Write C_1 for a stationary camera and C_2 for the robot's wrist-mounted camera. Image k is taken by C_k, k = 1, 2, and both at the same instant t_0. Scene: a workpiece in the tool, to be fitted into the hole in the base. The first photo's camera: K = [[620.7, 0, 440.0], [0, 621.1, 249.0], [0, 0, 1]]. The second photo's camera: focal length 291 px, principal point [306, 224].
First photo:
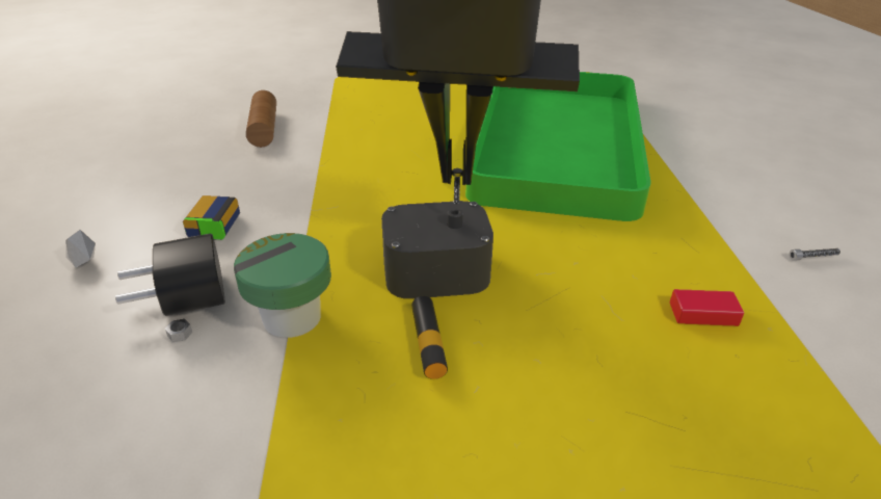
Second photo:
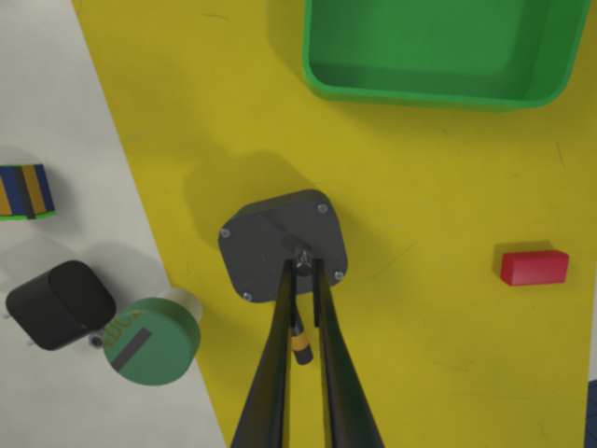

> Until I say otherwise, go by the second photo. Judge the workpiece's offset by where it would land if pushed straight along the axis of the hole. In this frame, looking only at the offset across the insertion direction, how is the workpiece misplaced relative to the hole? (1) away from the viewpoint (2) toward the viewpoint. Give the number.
2
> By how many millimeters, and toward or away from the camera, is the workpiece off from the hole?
2.8 mm toward the camera.
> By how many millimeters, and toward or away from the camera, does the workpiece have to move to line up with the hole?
2.8 mm away from the camera.
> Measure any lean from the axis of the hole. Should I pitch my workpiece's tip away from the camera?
No.
